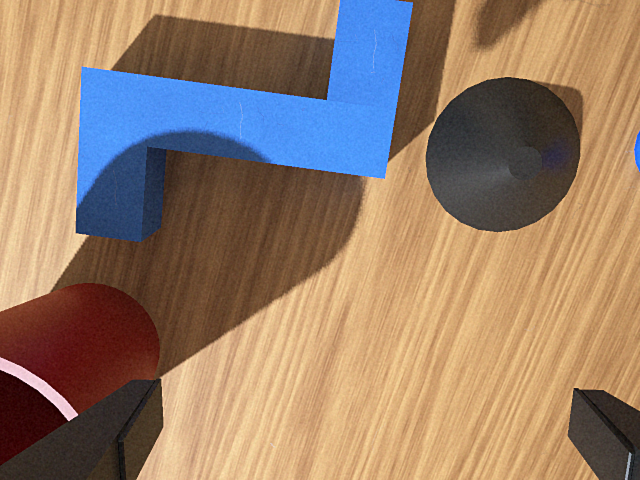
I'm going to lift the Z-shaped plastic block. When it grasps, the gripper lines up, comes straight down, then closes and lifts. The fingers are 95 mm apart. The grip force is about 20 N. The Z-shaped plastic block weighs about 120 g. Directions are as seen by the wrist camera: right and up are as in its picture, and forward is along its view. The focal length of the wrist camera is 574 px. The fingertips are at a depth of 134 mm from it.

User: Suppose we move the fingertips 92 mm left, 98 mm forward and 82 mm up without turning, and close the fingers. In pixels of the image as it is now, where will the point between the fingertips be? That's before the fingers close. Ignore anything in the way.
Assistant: (118, 134)

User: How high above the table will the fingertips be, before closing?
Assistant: 7 mm

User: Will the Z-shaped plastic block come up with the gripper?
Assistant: No.

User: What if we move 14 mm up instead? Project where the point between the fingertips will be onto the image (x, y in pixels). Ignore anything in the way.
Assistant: (365, 347)

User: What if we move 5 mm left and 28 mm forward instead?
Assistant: (338, 378)

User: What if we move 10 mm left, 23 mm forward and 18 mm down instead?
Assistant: (321, 448)
